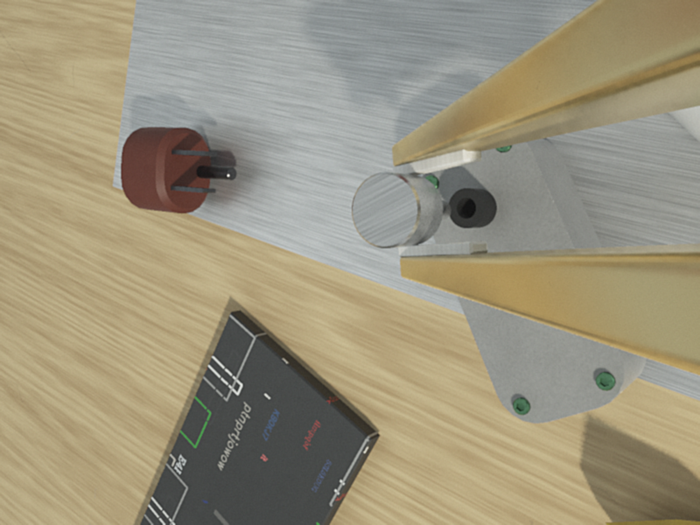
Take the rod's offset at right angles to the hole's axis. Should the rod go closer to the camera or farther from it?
Closer
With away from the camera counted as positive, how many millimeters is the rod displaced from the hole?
2.3 mm
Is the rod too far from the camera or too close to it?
Too far from the camera, by 2.3 mm.
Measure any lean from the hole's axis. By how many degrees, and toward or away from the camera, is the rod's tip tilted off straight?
6 degrees, away from the camera.
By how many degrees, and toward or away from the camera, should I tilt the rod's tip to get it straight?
6 degrees, toward the camera.
